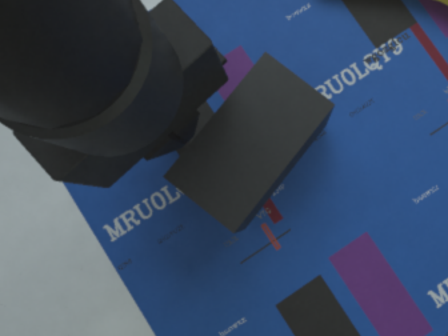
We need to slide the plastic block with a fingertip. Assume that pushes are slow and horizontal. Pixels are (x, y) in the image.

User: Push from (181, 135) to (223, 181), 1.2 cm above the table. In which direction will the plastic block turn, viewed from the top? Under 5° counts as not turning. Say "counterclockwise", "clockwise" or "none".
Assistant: counterclockwise
